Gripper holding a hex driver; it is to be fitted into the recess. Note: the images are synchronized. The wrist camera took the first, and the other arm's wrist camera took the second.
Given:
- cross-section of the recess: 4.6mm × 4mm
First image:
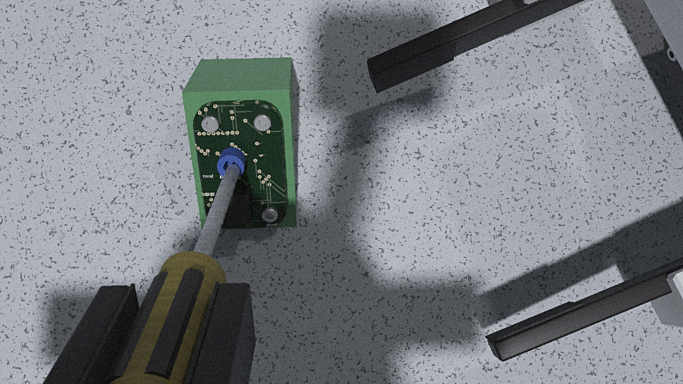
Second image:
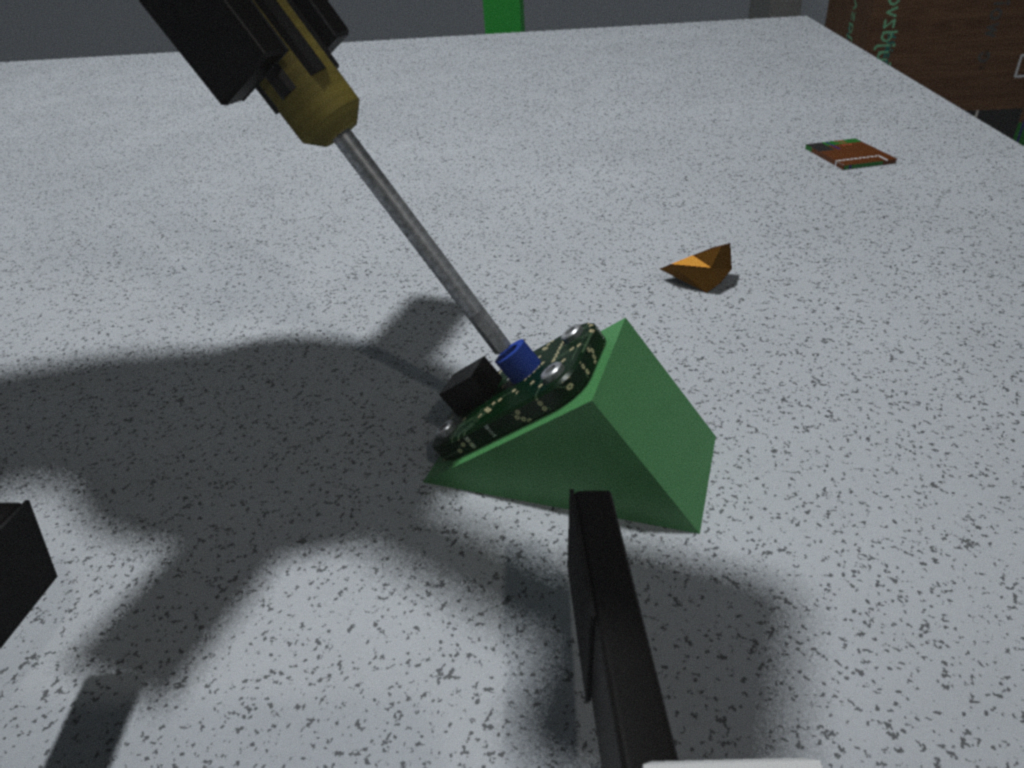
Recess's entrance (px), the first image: [230, 167]
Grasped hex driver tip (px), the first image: [233, 169]
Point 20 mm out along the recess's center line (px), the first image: [222, 199]
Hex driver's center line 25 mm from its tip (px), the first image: [218, 209]
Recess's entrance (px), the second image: [509, 351]
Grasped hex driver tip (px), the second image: [503, 349]
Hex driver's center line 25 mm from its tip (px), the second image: [431, 254]
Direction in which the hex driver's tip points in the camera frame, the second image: [0.59, 0.77, 0.26]
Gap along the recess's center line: 1.1 mm
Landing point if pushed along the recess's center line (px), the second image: [507, 353]
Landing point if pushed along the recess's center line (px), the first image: [233, 168]
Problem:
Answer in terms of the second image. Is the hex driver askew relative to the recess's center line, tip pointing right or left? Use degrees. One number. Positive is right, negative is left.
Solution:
-3
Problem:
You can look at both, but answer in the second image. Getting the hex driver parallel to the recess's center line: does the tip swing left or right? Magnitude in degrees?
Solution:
Right, 3 degrees
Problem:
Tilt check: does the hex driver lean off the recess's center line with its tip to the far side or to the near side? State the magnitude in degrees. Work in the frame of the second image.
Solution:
Near side, 1 degree
